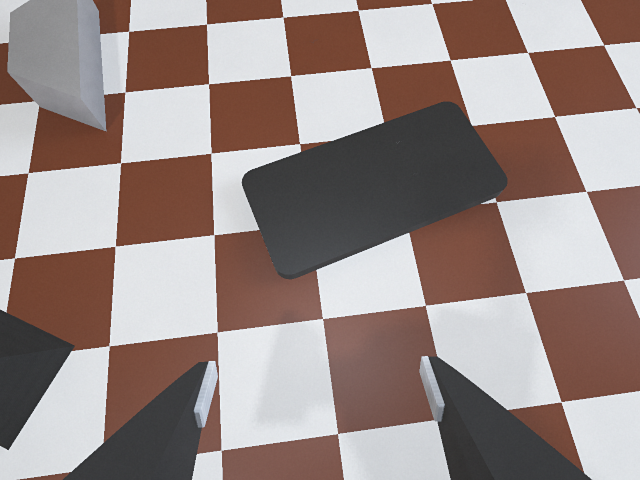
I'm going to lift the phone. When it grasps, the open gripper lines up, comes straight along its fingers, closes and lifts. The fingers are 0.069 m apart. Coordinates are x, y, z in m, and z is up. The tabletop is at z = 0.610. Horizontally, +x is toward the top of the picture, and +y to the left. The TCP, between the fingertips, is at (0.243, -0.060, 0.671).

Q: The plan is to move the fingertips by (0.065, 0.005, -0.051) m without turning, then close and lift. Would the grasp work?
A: No.

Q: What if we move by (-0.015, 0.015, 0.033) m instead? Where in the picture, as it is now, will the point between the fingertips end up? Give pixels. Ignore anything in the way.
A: (256, 416)

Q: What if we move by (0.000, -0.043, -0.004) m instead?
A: (442, 367)

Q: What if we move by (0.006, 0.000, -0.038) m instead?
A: (319, 360)
